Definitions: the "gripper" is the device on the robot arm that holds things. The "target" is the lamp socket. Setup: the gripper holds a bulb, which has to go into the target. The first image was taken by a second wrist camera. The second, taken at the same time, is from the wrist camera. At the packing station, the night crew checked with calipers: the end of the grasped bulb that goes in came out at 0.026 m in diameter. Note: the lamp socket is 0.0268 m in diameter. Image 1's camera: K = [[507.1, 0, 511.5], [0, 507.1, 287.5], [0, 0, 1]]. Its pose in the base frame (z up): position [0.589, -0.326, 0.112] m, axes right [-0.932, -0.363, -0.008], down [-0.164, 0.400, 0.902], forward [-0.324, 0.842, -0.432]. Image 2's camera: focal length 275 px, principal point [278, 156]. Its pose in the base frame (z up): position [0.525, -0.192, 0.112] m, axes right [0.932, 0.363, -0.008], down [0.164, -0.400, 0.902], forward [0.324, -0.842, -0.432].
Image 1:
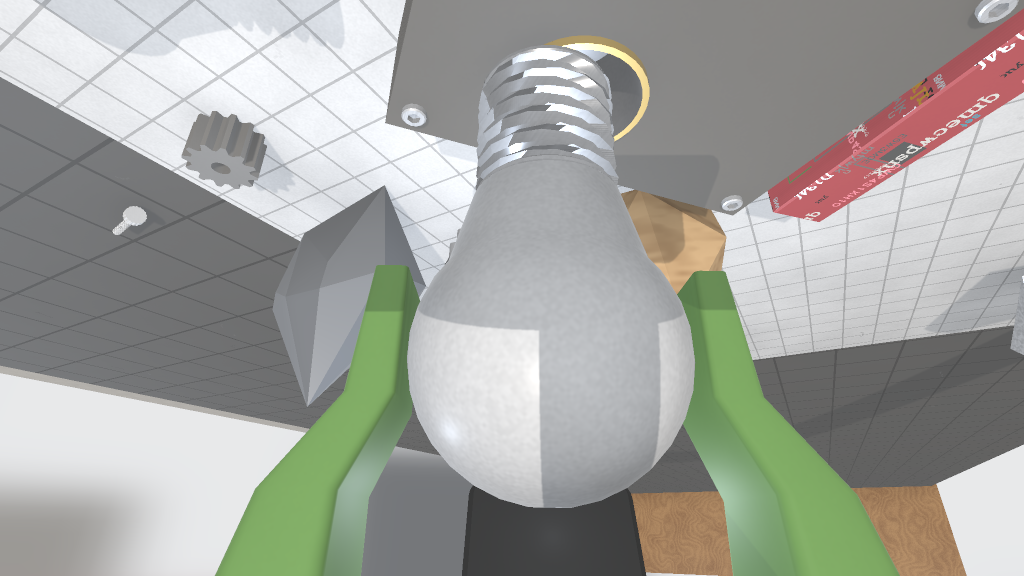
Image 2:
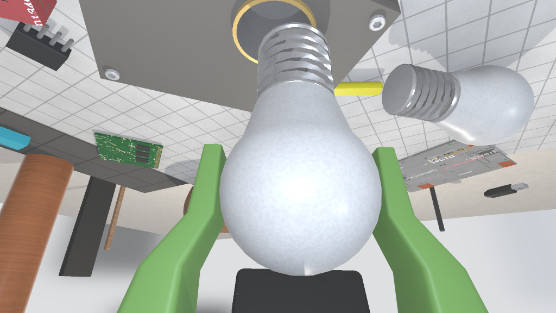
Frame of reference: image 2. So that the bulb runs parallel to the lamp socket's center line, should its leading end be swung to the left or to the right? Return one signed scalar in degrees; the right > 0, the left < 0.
1

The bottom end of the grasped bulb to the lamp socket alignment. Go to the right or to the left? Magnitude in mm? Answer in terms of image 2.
6.8 mm left

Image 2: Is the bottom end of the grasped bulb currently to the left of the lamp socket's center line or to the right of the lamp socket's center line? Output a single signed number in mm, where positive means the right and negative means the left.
6.8

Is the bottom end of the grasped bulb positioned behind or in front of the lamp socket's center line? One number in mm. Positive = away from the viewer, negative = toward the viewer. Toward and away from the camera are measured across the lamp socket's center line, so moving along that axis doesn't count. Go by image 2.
4.7

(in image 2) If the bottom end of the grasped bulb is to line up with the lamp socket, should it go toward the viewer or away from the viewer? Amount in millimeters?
4.7 mm toward

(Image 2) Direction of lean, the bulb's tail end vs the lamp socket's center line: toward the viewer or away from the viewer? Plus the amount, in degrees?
1° toward
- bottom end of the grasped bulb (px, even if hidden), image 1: [544, 95]
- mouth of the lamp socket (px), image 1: [576, 104]
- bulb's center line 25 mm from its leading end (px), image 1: [546, 202]
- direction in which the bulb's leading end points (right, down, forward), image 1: [0.02, -0.91, 0.41]
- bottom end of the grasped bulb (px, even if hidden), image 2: [293, 51]
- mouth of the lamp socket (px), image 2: [274, 36]
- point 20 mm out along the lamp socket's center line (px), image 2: [273, 80]
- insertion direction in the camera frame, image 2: [0.01, -0.90, 0.43]
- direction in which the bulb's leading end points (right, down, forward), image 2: [0.00, -0.89, 0.46]
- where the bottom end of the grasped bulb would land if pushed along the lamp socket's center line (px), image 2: [293, 46]
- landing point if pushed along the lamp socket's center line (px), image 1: [544, 87]

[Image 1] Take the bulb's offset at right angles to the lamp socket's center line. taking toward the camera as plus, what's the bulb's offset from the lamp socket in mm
+5.4 mm
